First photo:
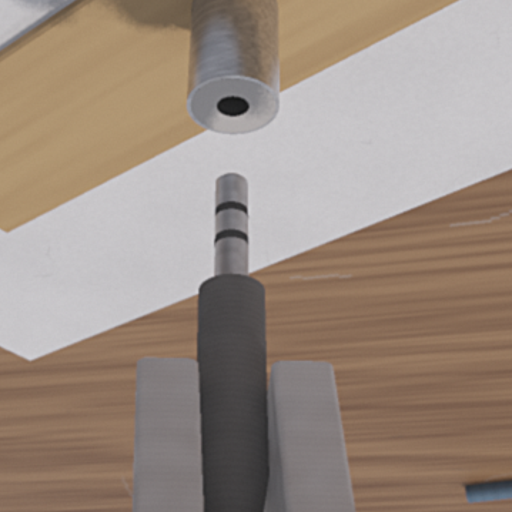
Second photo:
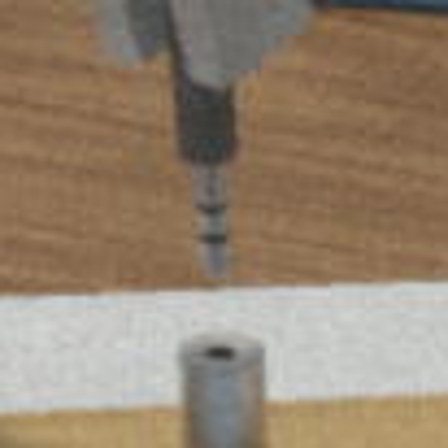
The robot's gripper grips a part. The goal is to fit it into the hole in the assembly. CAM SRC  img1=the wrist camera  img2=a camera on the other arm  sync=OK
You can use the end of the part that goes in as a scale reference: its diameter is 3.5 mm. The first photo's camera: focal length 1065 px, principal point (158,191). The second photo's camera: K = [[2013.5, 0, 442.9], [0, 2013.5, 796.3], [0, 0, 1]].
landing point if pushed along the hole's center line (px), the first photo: (232,106)
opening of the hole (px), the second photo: (221,352)
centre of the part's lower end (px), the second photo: (217,272)
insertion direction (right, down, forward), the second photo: [-0.03, 0.77, 0.64]
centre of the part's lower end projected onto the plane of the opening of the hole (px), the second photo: (221,352)
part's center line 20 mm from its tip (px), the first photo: (231,345)
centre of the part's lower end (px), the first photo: (231,179)
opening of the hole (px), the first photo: (232,106)
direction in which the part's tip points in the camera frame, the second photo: [0.00, 0.76, 0.65]
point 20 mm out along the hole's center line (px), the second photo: (214,188)
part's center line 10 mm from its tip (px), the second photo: (211,188)
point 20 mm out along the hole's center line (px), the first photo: (229,258)
